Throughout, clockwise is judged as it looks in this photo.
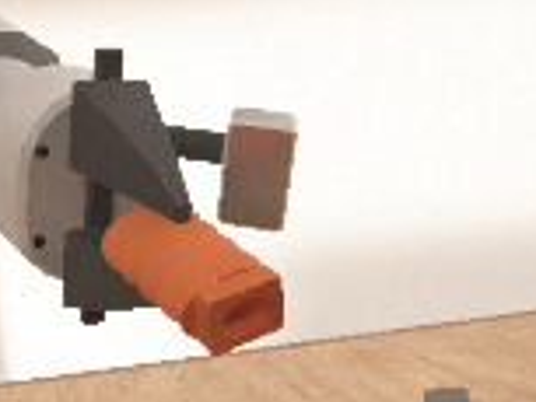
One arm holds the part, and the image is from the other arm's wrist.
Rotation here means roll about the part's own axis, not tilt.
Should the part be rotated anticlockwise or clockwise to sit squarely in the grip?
Clockwise
